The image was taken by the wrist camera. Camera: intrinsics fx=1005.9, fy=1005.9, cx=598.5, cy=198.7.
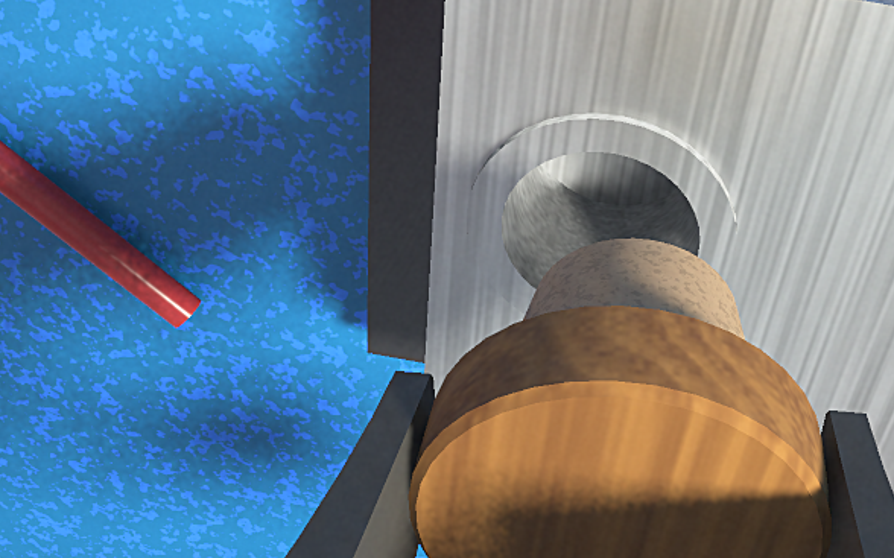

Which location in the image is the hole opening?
x=599, y=237
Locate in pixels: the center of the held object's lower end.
x=634, y=319
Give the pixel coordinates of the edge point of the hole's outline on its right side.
x=698, y=252
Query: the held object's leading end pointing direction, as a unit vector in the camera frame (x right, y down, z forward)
[0.08, -0.58, 0.81]
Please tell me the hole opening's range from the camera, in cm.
15.8 cm
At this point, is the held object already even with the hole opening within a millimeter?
No
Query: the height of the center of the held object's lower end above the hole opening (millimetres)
30 mm
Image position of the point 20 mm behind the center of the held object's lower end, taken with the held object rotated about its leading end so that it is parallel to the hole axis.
x=619, y=439
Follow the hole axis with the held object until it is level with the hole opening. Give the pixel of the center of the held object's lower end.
x=650, y=190
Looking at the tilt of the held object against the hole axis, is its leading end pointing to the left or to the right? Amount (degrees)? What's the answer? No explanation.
Left, 2°
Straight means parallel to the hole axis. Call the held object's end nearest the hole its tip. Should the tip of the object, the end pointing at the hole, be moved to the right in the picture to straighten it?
Yes
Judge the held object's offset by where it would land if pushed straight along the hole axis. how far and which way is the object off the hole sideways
7 mm right
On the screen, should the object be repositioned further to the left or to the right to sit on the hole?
It should be repositioned further to the left.
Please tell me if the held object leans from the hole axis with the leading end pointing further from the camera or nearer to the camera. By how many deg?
Nearer, 1°
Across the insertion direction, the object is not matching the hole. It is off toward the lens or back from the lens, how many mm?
Toward the lens, 10 mm.
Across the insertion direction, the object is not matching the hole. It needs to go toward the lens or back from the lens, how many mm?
Back from the lens, 10 mm.
